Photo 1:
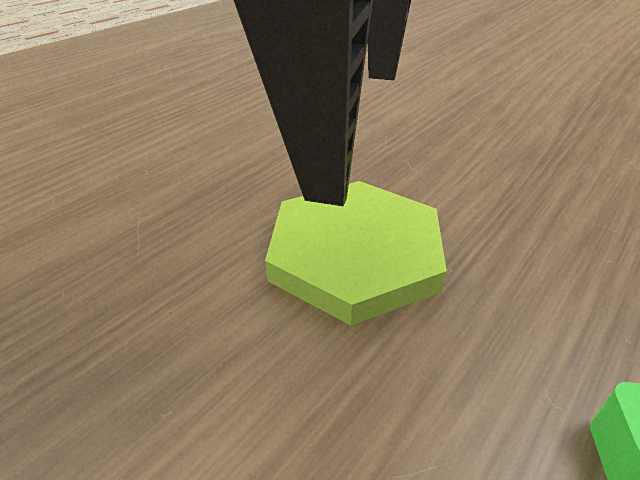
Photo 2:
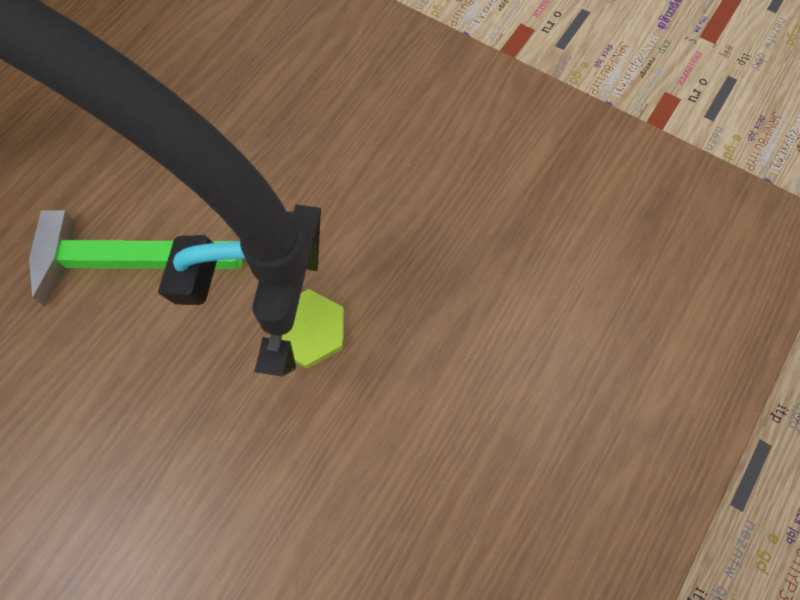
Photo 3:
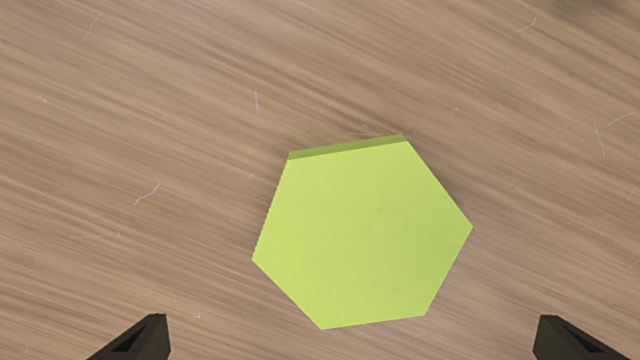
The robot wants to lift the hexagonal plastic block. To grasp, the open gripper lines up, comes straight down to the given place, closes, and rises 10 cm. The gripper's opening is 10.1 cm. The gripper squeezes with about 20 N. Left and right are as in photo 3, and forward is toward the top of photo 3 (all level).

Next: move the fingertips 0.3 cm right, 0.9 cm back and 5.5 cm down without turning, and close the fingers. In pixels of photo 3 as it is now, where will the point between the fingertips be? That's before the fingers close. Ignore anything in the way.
[349, 260]

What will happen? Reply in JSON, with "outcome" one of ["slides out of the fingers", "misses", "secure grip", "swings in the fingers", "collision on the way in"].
{"outcome": "secure grip"}

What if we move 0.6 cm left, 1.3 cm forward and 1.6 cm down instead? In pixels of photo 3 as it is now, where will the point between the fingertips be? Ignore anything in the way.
[331, 262]

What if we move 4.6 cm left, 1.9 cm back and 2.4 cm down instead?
[214, 332]

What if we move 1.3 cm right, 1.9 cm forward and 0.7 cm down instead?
[401, 260]

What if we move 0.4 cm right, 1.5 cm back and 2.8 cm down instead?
[357, 312]
